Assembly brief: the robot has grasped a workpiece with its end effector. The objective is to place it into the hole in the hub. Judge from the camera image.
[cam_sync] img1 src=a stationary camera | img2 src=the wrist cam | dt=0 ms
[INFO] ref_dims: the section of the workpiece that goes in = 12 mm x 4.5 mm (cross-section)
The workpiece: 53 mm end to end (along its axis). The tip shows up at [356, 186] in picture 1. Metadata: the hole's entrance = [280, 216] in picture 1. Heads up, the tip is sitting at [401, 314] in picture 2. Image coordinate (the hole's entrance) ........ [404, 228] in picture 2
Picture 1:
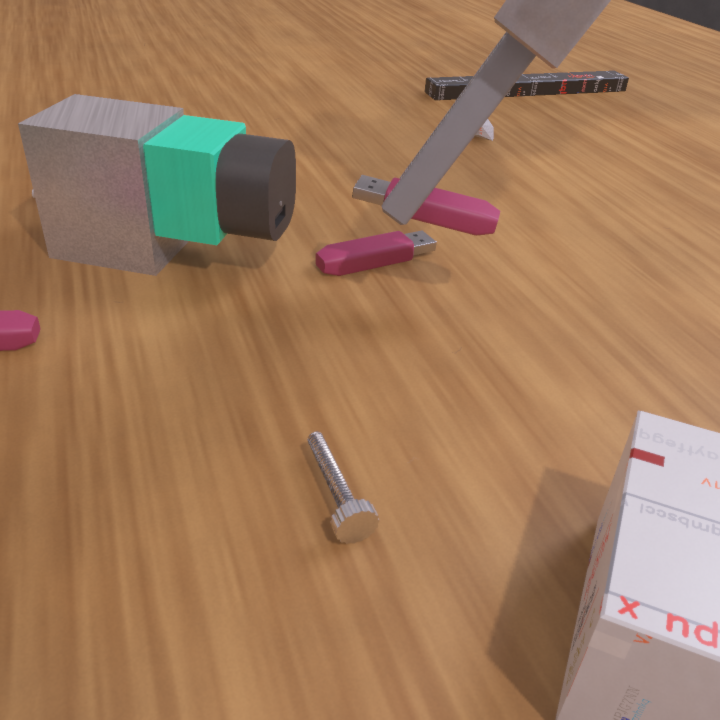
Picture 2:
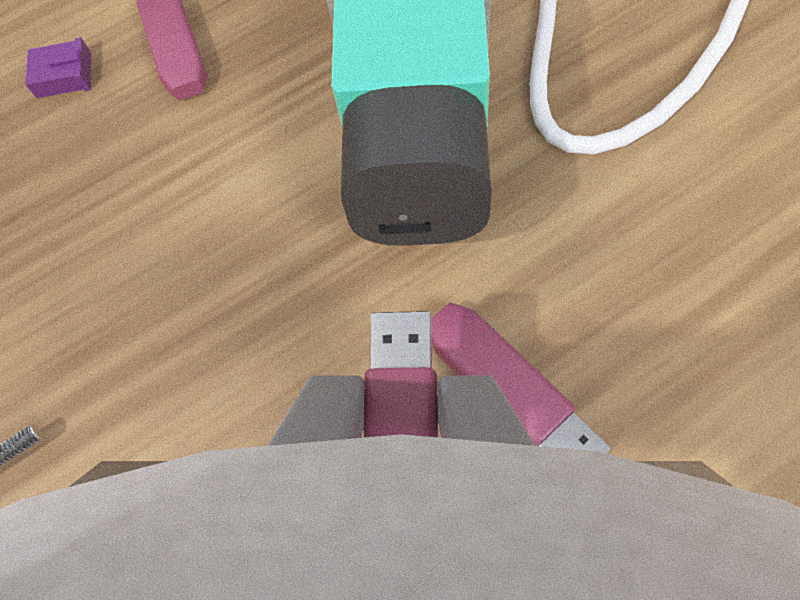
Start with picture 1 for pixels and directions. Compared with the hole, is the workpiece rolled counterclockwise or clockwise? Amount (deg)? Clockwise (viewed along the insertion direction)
1° counterclockwise
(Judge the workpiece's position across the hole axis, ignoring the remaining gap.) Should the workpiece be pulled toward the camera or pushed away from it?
pushed
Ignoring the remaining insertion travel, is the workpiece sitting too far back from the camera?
No.
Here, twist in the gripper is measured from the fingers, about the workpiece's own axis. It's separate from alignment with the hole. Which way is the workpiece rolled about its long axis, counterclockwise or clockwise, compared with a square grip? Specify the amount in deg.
6° counterclockwise
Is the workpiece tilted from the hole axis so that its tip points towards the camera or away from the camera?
Towards
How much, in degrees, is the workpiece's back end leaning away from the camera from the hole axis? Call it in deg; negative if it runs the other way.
2
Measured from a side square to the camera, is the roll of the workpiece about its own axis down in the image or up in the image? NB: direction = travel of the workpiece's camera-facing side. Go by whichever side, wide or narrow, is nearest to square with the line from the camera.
Down
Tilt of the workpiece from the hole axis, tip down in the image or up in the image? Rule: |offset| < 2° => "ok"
Up
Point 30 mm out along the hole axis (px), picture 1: [355, 227]
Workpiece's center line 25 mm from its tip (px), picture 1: [422, 202]
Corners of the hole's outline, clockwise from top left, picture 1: [285, 203], [285, 215], [275, 229], [275, 216]
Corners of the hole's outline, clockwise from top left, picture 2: [377, 224], [430, 221], [431, 232], [380, 234]
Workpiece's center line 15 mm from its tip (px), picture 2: [401, 387]
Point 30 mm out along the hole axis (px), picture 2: [406, 344]
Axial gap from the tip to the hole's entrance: 29.7 mm
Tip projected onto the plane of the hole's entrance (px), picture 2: [399, 190]
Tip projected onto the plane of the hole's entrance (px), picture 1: [279, 175]
